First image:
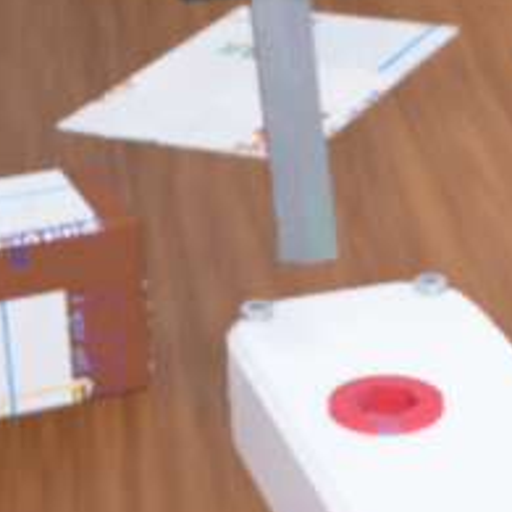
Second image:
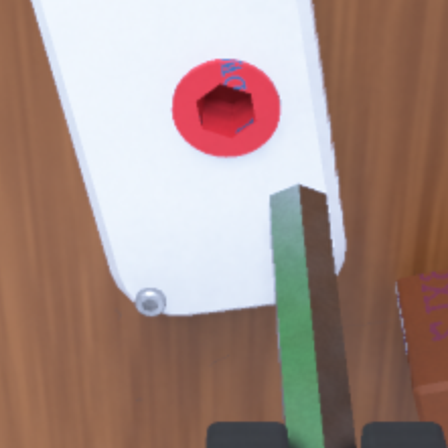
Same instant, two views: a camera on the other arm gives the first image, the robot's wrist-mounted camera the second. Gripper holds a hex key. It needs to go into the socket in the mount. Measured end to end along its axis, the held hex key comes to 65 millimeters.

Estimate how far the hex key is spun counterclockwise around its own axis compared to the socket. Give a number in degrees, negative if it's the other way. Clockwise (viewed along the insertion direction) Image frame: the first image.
-9
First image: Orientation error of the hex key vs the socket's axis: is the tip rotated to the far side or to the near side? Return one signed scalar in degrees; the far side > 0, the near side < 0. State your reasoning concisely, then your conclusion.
If it were straight, the hex key would be seen about 66° from end-on
It's seen about 81° from end-on
Its back end leans 81 - 66 = 15° to the far side, so its tip points to the near side
=> -15
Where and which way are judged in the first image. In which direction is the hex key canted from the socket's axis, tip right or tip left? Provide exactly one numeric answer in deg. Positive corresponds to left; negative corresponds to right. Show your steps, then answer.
Tip at (307, 259)
20 mm back along its center line: (290, 100)
If it were straight, that would be at (303, 108)
The difference has a component of 14.4 px left
At about 8.14 px/mm, that's 14.4 / 8.14 = 1.8 mm
Its back end leans asin(1.8 / 20) = 5° that way, so its tip points right
=> -5
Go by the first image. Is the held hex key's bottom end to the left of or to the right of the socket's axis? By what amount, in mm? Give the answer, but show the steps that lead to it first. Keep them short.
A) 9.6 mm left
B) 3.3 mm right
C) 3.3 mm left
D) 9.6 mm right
Tip at (307, 259), socket at (385, 400)
Gap along the axis ≈ 19.9 mm
Pushed straight in, it lands at (311, 399)
Its miss has a component of 74.1 px left
Scale that way ≈ 7.72 px/mm
Offset = 74.1 / 7.72 = 9.6 mm
=> A
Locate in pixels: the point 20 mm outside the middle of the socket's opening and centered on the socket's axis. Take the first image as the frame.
(384, 258)
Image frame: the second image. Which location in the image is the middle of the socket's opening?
(226, 111)
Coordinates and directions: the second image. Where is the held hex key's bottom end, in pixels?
(297, 202)
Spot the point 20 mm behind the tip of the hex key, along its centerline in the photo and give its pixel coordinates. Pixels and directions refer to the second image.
(309, 335)
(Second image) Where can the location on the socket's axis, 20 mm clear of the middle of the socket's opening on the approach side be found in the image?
(222, 190)
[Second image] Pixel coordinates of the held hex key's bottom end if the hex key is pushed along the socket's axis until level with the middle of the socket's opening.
(293, 122)
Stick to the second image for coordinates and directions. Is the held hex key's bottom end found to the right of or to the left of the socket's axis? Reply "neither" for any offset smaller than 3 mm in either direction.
Right
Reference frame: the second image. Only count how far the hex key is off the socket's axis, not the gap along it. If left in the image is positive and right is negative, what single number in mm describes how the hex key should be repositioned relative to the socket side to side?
+9.4 mm
